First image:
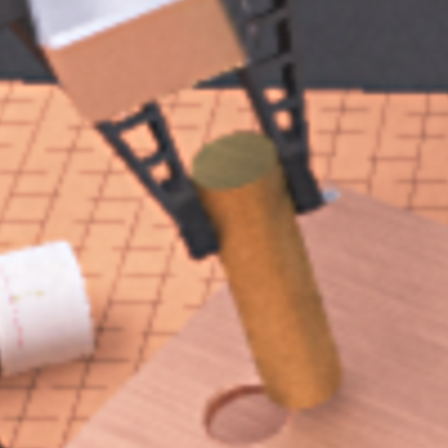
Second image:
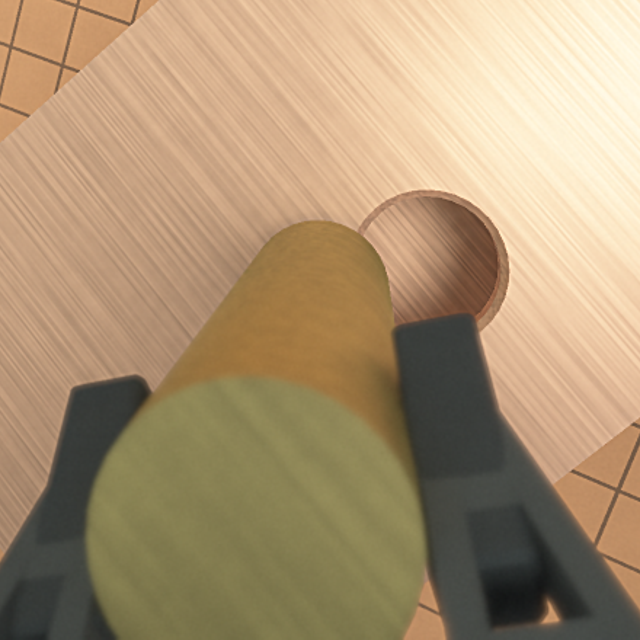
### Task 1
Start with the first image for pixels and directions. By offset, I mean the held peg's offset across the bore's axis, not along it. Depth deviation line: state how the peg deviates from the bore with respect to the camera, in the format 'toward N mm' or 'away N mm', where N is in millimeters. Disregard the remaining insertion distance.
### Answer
away 3.5 mm

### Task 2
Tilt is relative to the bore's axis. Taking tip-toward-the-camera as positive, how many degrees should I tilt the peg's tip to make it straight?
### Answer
-2 degrees

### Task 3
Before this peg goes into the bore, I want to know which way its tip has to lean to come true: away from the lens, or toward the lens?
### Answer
Away from the lens

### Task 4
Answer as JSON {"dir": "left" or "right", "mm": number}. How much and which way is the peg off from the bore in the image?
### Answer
{"dir": "right", "mm": 15.3}

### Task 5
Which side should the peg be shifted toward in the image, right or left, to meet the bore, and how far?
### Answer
Left, 15.3 mm

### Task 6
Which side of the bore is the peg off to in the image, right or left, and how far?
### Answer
Right, 15.3 mm

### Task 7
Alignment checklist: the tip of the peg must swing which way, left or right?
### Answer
left

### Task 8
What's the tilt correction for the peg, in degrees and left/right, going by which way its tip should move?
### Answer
3° left

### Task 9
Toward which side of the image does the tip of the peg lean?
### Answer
Right
